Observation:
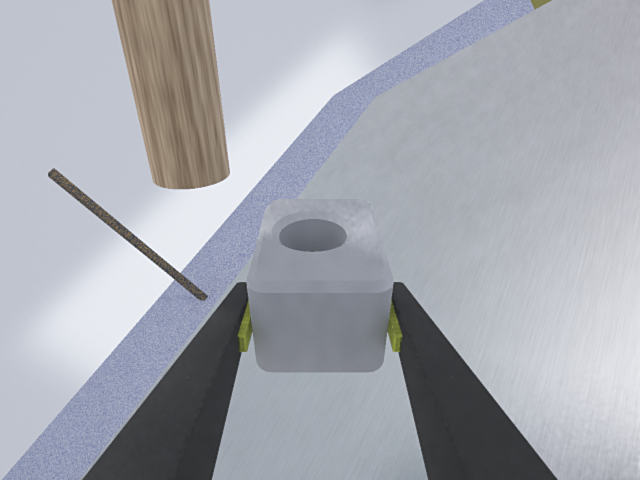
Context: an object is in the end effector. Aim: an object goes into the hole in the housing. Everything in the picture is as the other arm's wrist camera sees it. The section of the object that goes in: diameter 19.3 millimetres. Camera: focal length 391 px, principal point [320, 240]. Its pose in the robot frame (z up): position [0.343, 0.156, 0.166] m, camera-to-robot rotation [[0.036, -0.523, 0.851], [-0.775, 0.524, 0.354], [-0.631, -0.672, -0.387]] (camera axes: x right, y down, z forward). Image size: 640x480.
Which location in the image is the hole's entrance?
[312, 229]
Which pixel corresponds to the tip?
[192, 175]
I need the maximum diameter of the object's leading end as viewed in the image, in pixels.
78 px
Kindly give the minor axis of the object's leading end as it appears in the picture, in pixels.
25 px
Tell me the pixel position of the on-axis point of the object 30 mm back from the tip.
[169, 45]
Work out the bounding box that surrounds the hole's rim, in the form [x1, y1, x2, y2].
[278, 213, 347, 247]
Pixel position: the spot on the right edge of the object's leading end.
[230, 172]
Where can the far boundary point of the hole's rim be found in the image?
[307, 213]
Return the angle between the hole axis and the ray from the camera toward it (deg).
60°
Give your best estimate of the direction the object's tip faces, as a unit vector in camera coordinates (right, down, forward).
[0.00, 0.87, 0.50]
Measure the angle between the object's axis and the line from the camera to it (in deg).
70°
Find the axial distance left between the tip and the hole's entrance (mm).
19 mm
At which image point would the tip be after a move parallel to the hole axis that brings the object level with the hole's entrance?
[203, 238]
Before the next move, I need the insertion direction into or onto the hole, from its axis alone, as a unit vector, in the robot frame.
[0.00, 0.63, -0.78]
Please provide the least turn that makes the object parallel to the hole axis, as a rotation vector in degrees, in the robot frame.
[0, -1, -1]
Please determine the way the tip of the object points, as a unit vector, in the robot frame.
[-0.03, 0.63, -0.78]
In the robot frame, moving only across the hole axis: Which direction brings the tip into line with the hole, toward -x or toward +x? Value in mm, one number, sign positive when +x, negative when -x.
6
